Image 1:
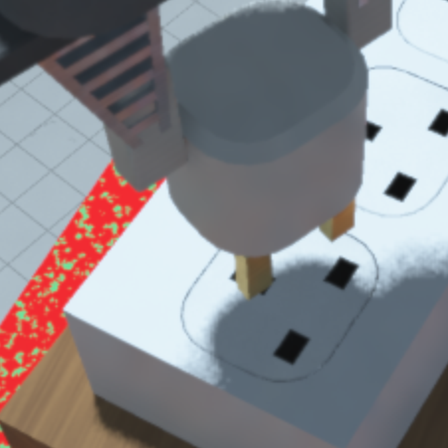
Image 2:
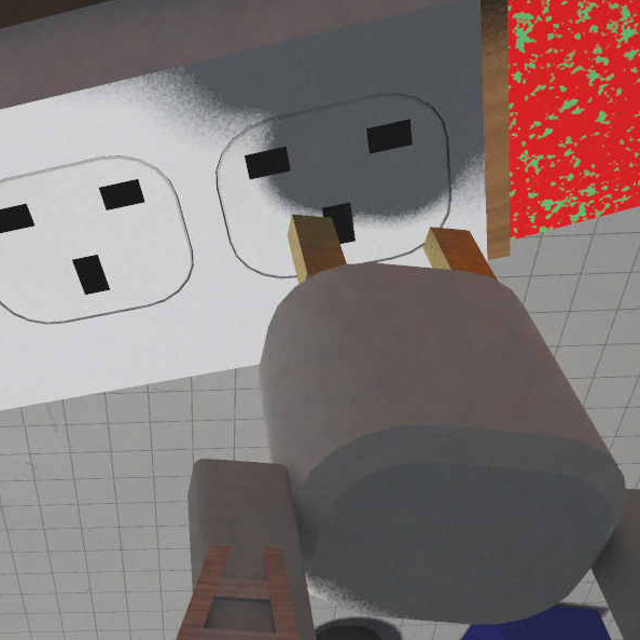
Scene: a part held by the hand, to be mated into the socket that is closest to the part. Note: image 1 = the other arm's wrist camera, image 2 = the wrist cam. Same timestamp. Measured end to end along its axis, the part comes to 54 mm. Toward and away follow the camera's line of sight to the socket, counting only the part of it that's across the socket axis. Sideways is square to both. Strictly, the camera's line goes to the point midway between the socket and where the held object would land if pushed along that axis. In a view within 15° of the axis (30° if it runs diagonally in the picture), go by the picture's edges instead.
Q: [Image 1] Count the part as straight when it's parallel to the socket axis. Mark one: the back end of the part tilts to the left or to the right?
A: right
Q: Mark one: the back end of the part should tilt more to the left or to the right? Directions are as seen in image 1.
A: left
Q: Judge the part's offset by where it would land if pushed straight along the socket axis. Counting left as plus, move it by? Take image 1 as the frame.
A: -1 mm
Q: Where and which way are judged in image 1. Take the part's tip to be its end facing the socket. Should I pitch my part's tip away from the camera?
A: No.
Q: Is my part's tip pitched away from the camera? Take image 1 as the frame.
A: Yes.
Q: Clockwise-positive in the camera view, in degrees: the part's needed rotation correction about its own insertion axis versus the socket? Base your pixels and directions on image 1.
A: -20.1°
